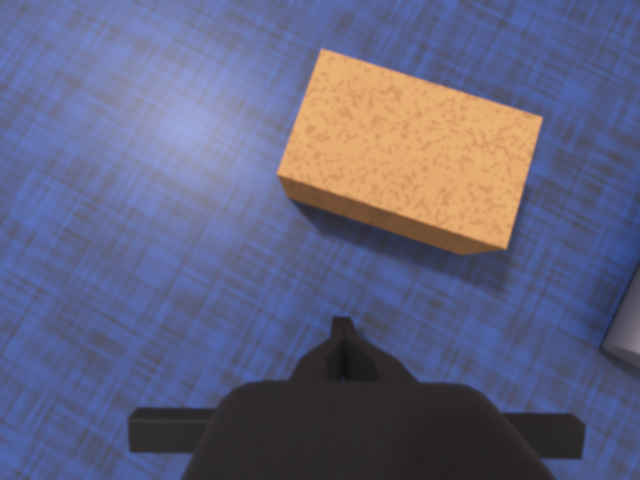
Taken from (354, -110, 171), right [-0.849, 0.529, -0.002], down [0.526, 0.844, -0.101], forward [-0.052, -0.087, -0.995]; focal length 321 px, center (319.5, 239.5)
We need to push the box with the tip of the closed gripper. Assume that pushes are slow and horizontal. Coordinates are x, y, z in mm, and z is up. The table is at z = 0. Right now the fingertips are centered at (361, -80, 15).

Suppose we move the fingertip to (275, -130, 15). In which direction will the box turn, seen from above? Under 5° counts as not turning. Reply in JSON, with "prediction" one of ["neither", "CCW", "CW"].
{"prediction": "CCW"}

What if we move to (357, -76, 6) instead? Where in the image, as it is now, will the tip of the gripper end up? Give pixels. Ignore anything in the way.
(349, 334)

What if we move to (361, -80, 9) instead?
(340, 333)
